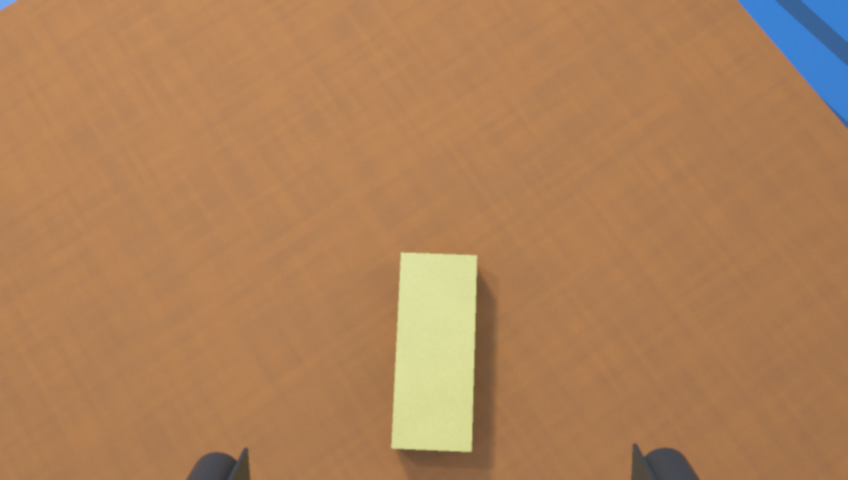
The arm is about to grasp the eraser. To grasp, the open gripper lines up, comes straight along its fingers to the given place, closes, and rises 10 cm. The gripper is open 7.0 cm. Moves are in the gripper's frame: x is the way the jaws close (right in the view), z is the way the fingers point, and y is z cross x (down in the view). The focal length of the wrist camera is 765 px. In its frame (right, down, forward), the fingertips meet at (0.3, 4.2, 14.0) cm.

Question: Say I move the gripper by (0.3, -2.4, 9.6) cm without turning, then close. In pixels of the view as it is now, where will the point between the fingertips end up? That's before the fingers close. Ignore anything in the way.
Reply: (447, 235)

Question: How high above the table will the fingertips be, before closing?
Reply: 2.1 cm

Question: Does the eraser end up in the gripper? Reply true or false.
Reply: false
